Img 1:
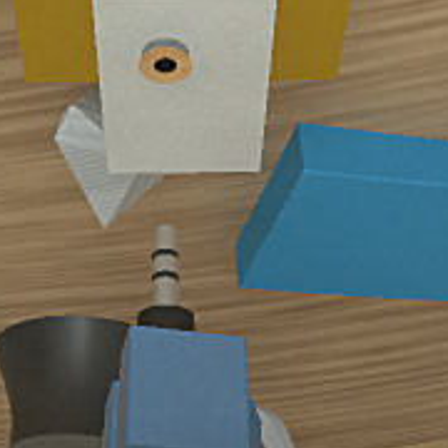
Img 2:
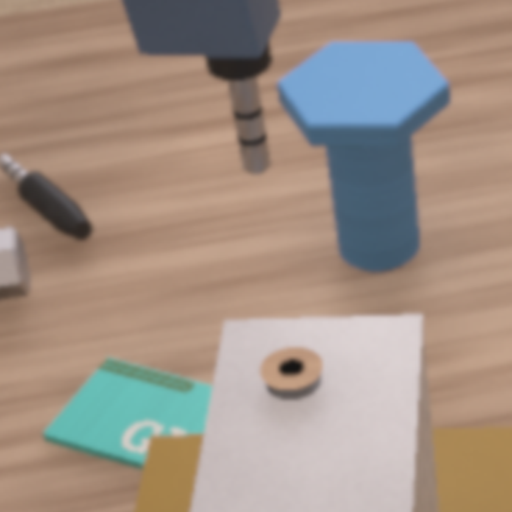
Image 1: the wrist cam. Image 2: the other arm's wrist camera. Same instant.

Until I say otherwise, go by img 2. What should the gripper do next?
It's lined up and straight, so guide it straight in.
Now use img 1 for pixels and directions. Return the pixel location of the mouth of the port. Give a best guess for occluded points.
[165, 65]
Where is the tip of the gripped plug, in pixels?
[165, 229]
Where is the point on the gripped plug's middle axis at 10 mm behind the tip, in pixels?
[165, 291]
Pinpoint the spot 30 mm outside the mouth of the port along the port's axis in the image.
[165, 222]
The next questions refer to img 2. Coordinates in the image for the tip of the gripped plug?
[257, 169]
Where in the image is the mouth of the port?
[291, 367]
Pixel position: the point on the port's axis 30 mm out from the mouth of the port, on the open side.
[259, 178]
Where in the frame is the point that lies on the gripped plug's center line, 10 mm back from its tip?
[244, 94]
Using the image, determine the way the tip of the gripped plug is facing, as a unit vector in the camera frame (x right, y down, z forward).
[0.05, 0.65, 0.76]
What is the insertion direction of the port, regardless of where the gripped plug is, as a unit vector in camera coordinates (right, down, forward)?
[0.05, 0.65, 0.76]
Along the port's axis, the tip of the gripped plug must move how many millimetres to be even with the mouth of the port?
31.3 mm
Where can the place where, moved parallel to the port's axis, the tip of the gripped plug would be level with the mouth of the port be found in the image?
[290, 367]
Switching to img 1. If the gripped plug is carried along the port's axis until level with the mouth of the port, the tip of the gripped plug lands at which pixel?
[164, 65]
